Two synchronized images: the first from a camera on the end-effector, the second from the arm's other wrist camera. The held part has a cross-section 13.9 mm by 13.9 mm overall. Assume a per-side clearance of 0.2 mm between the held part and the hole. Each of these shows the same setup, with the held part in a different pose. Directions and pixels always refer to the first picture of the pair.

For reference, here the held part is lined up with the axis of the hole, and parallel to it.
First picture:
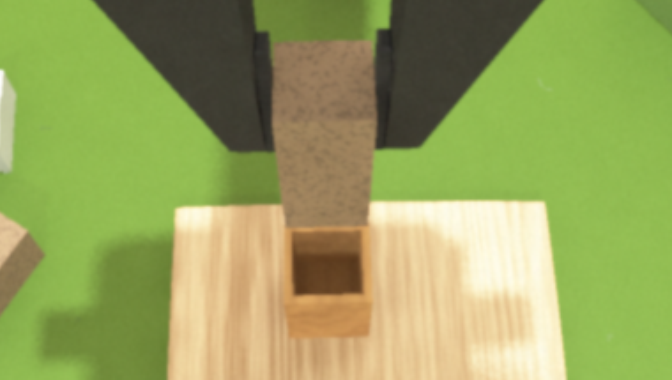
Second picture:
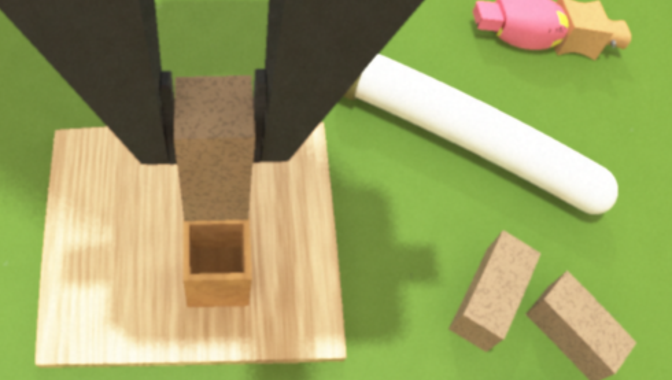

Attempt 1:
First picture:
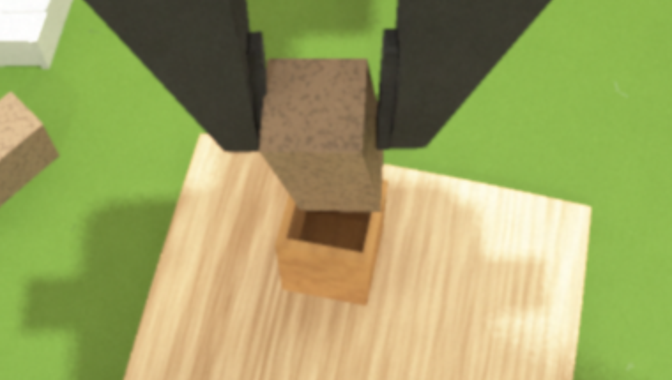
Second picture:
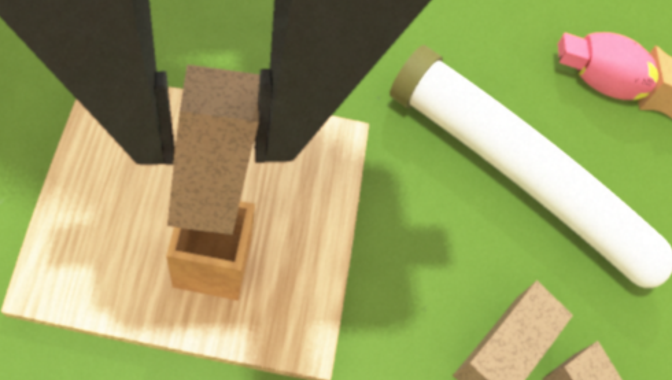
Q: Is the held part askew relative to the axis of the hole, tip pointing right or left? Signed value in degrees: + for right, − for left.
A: 7.3
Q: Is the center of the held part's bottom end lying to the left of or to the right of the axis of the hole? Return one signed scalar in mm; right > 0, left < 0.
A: 1.8
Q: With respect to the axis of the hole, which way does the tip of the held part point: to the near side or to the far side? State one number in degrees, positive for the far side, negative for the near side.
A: 13.5
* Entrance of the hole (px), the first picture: [332, 211]
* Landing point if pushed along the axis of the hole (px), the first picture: [342, 208]
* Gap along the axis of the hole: 13.4 mm

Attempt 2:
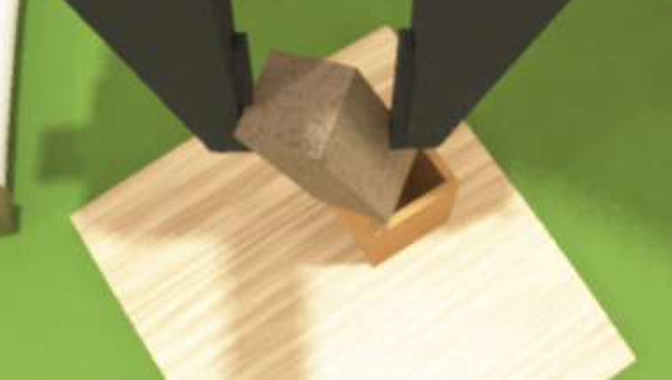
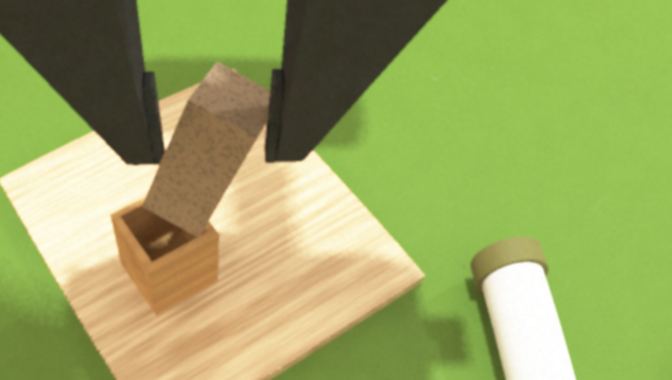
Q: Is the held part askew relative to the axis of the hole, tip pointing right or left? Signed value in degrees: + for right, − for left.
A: 18.8
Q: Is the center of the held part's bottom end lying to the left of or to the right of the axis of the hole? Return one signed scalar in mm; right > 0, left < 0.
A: -4.1
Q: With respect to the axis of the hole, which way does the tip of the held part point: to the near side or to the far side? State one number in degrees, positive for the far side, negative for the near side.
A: 4.2
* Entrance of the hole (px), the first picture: [391, 170]
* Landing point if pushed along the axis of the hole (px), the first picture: [366, 184]
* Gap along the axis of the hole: 4.8 mm

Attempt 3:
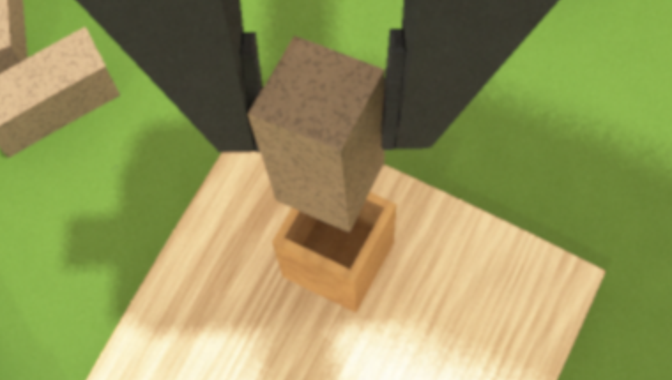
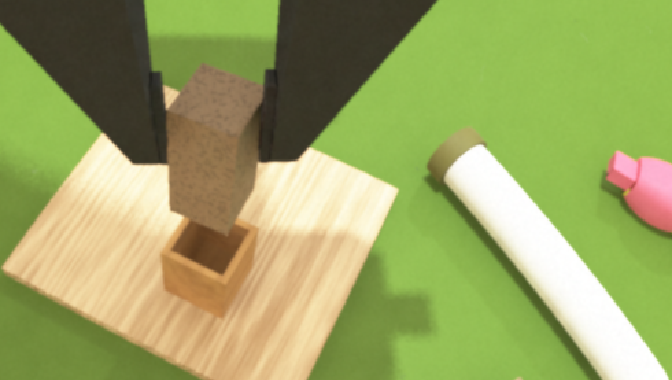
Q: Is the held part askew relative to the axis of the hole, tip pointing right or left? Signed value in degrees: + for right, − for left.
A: 0.9
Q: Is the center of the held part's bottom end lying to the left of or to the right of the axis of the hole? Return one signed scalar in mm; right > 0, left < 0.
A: 0.0
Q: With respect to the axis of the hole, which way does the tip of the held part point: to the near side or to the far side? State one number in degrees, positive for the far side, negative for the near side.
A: 1.9
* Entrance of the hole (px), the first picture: [334, 222]
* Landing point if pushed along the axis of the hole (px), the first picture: [334, 222]
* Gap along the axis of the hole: 18.4 mm
